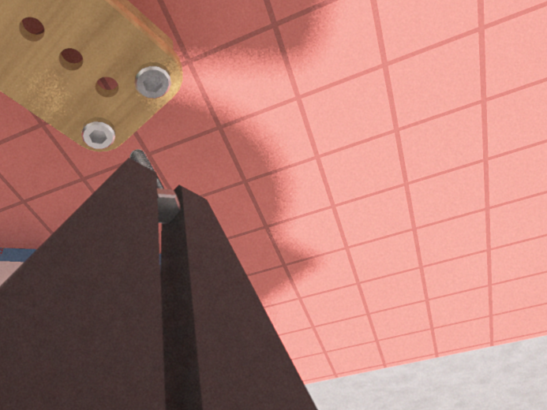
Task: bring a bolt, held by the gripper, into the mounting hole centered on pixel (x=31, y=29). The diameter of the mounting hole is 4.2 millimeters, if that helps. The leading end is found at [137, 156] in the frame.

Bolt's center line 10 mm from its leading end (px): [149, 180]
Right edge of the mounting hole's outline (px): [44, 32]
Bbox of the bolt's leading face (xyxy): [129, 148, 145, 164]
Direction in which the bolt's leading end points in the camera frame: [-0.22, -0.46, 0.86]
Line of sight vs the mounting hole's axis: 27°
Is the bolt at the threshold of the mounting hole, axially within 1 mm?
No
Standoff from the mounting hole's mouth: 10.0 mm
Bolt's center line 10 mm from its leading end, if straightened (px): [136, 194]
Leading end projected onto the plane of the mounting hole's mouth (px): [139, 124]
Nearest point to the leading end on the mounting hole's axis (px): [19, 57]
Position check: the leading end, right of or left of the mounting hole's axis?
Right
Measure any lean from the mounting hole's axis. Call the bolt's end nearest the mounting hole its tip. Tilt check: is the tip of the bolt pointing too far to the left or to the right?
left
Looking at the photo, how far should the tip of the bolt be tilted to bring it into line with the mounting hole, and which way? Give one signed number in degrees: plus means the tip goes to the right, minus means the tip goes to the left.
9°
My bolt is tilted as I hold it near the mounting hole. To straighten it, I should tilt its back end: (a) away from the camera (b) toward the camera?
a
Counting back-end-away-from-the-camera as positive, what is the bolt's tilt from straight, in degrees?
-18 degrees
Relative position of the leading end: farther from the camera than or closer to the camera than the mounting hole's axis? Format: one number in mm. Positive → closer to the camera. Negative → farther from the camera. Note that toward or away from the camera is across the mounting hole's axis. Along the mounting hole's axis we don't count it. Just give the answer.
-13.8
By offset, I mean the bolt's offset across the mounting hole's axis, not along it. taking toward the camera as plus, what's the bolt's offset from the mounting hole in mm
-13.8 mm
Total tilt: 20°
